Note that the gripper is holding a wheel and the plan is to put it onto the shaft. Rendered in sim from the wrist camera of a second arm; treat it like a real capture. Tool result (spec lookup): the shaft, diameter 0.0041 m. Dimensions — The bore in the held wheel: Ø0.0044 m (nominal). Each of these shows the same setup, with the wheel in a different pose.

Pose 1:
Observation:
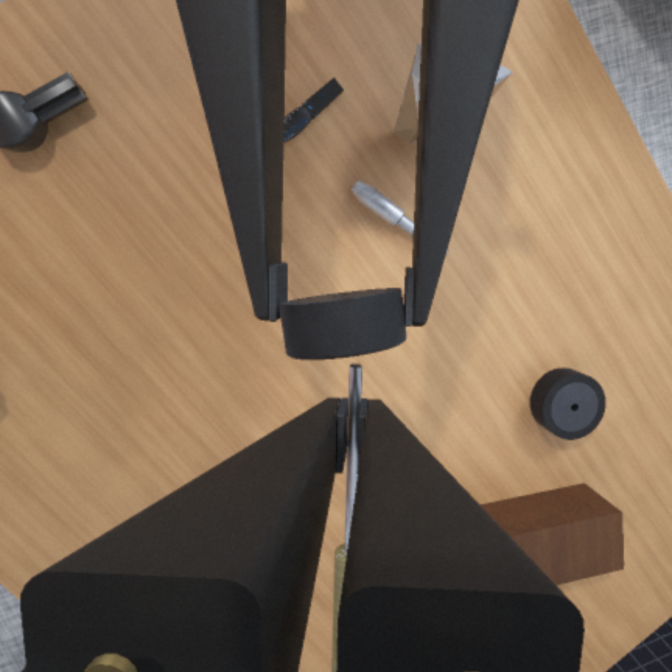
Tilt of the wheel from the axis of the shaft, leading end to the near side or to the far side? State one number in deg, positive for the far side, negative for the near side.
-1
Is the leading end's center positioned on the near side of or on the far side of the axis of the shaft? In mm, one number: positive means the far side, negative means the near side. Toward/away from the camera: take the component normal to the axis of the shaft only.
2.3
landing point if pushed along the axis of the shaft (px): [346, 361]

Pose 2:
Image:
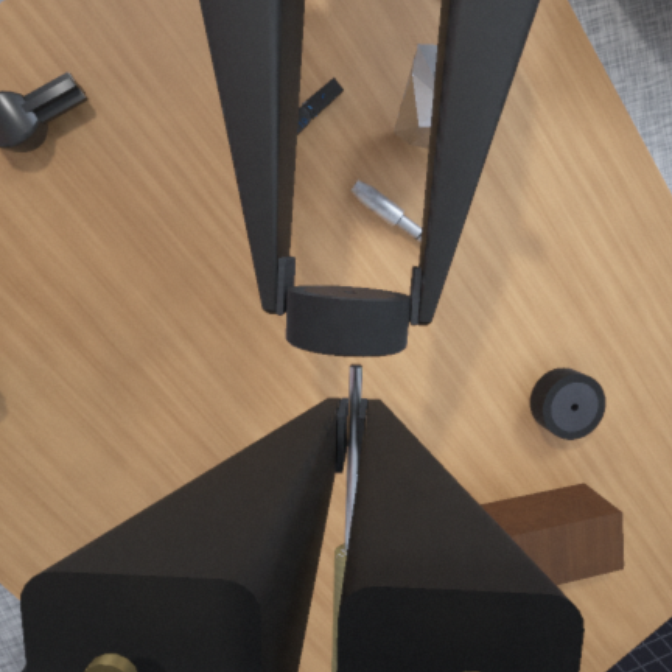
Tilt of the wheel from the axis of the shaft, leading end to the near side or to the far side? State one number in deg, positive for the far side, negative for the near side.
1
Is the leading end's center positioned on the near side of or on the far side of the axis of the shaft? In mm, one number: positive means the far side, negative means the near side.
3.0
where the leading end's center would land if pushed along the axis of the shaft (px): [346, 361]

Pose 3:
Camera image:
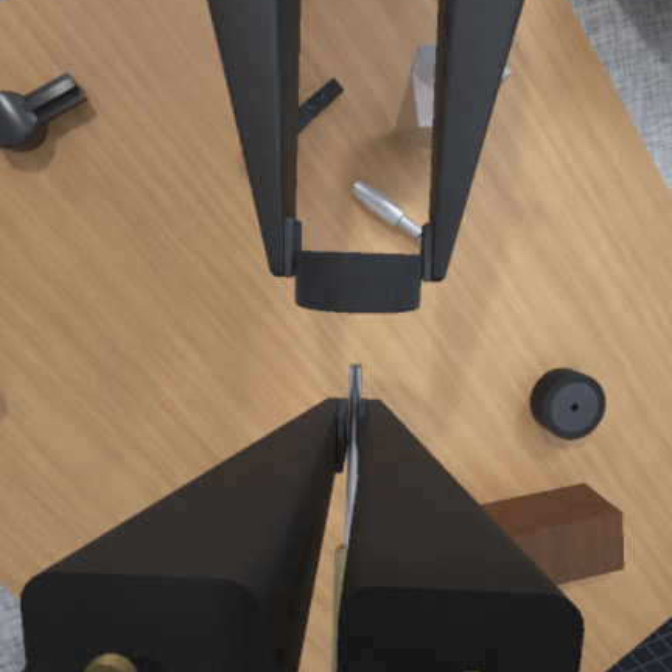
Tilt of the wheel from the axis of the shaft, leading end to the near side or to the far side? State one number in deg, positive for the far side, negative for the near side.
0
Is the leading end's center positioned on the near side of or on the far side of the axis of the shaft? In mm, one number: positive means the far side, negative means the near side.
0.0
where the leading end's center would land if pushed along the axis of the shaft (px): [356, 363]

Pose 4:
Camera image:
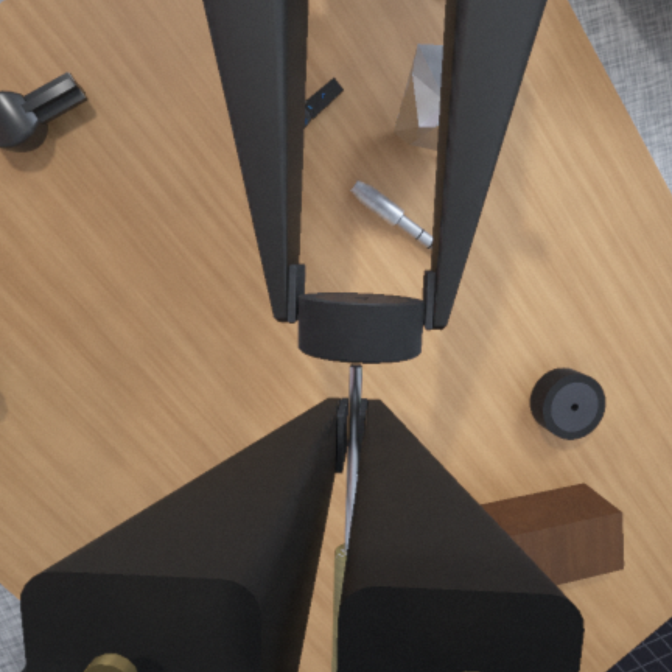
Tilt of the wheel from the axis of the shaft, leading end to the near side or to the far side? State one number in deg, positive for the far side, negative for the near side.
0
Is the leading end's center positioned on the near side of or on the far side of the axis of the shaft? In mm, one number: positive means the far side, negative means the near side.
-0.4
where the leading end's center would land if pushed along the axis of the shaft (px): [359, 364]

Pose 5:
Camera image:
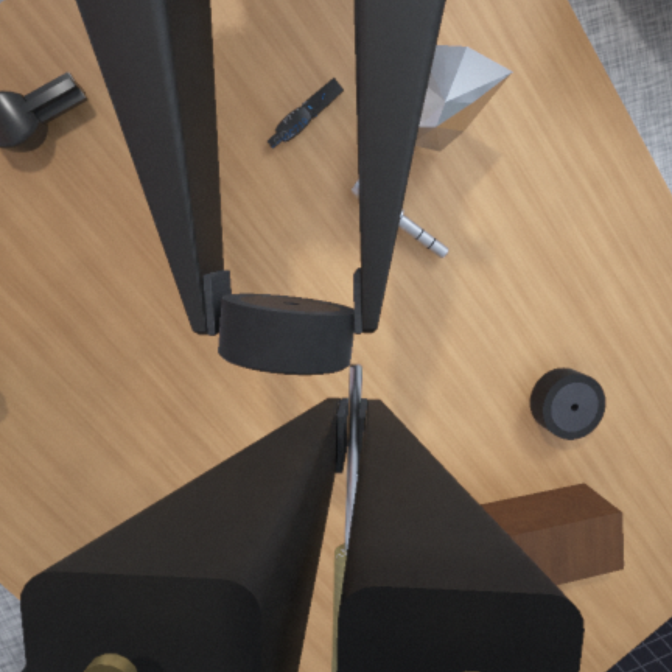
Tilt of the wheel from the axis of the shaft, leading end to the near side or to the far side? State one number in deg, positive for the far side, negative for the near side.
1
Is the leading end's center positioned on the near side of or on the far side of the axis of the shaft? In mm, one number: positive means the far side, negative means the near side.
-6.8
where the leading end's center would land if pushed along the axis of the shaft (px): [285, 368]

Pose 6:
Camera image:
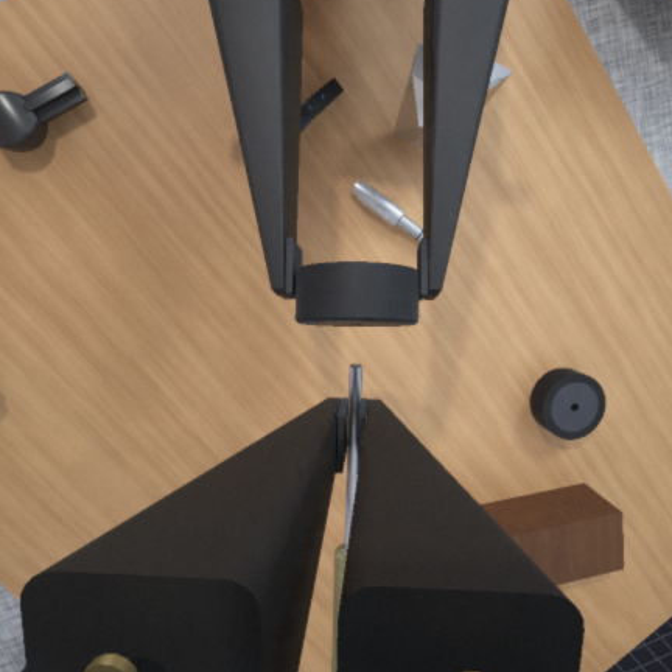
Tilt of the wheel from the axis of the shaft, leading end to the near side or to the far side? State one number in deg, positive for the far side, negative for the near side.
-11
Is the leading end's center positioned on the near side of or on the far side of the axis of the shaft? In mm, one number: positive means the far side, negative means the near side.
1.3
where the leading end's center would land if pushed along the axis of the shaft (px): [356, 363]

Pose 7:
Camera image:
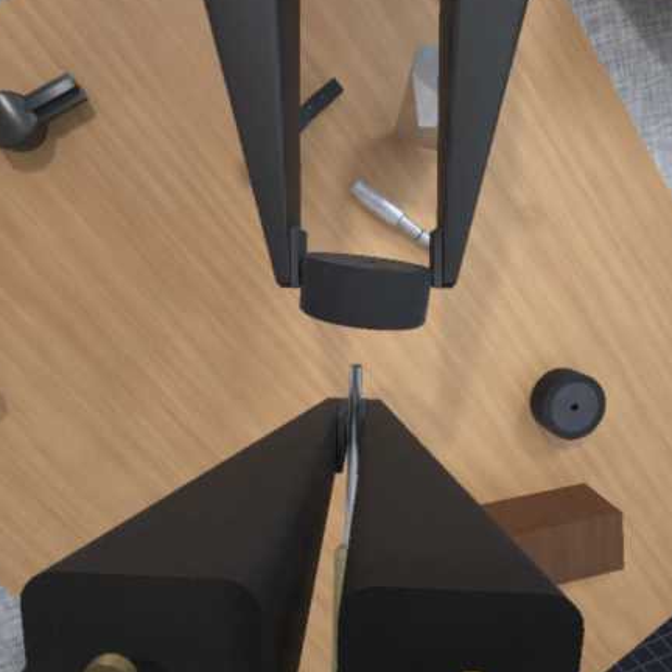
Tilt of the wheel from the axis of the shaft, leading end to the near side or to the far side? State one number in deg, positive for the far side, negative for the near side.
4
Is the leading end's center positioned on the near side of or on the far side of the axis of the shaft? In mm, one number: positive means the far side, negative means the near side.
-2.8
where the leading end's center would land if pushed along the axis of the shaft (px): [360, 366]

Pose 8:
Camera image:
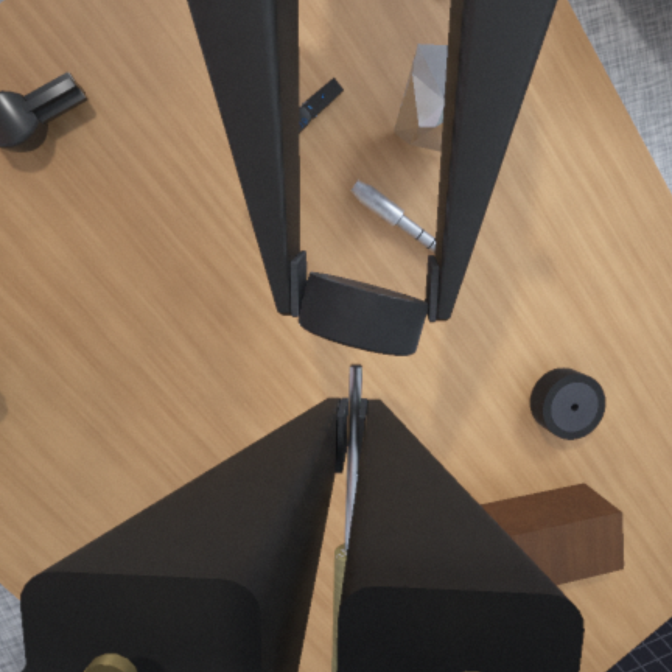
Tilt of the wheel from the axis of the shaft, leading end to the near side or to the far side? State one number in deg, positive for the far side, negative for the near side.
0
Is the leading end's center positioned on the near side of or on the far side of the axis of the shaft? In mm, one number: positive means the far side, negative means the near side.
2.1
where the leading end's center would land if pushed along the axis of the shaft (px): [356, 362]
